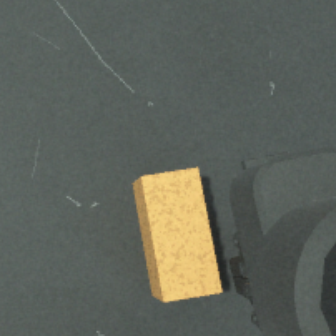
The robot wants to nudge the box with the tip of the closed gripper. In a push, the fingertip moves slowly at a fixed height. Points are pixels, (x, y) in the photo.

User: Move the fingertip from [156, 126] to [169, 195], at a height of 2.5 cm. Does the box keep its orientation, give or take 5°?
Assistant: Yes.
